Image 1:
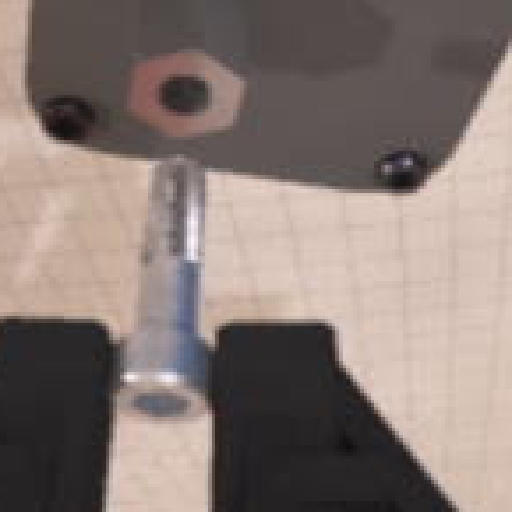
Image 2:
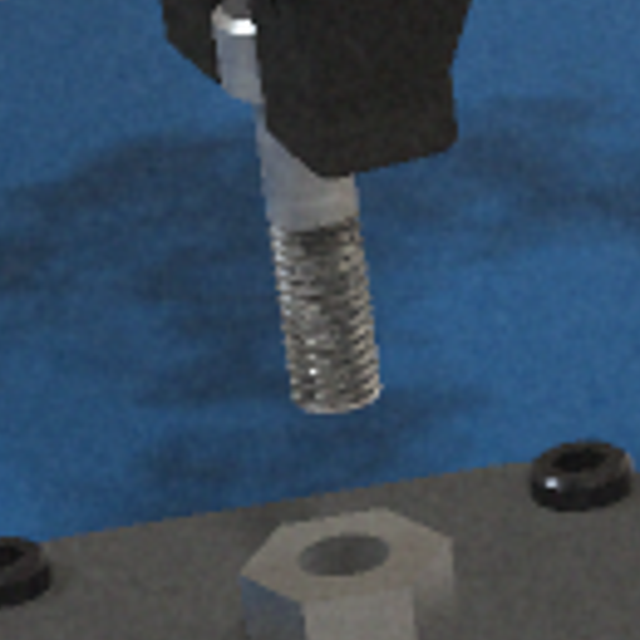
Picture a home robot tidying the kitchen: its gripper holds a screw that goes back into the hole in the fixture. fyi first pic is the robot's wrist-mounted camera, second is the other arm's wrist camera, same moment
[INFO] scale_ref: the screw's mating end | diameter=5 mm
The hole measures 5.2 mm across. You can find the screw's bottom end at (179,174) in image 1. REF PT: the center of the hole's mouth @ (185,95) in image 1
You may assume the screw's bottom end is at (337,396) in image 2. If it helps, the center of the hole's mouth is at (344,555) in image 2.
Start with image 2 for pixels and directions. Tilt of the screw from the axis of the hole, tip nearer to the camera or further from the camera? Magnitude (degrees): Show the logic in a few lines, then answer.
Tip at (337,396)
10 mm back along its center line: (314,224)
If it were straight, that would be at (314,224)
The difference has a component of 0.0 px nearer to the camera
At about 7.08 px/mm, that's 0.0 / 7.08 = 0.0 mm
Its tail end leans asin(0.0 / 10) = 0° that way
=> 0°
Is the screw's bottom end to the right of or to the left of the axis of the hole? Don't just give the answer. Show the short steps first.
Tip at (337,396), hole at (344,555)
Gap along the axis ≈ 9.4 mm
Pushed straight in, it lands at (357,551)
Its miss has a component of 14.4 px to the right
Scale that way ≈ 18.1 px/mm
Offset = 14.4 / 18.1 = 0.8 mm
=> right
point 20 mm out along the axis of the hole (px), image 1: (169,265)
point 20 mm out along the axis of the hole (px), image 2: (298,218)
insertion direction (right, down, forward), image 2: [0.12, 0.85, 0.51]
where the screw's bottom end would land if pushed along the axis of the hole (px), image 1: (185,102)
